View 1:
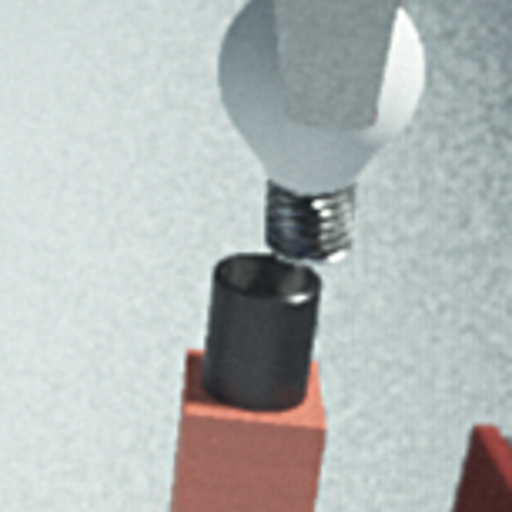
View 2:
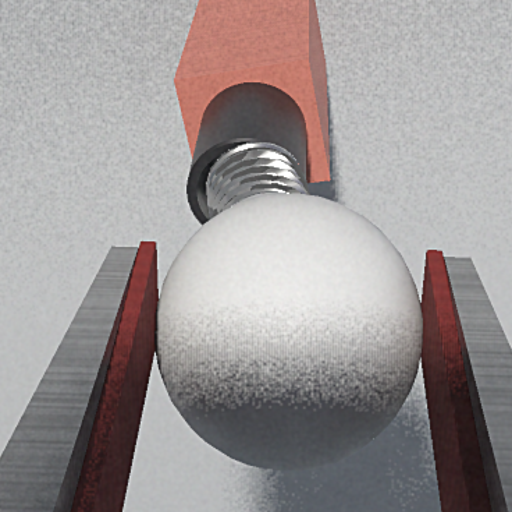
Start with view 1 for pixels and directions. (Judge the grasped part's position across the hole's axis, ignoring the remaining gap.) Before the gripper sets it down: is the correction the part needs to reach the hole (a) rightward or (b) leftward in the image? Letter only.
b
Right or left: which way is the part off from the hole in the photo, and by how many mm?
Right, 5.6 mm
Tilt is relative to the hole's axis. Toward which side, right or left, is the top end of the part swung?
left
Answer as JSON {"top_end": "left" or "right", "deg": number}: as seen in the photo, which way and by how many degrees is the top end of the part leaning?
{"top_end": "left", "deg": 3}
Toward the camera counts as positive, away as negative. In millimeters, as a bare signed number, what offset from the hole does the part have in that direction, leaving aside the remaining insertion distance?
2.1
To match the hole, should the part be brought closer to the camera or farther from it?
Farther
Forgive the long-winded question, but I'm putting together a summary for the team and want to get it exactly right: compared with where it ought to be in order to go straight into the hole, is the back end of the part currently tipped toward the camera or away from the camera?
Toward
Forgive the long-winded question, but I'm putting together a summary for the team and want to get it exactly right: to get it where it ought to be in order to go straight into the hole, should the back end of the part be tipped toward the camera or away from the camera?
Away
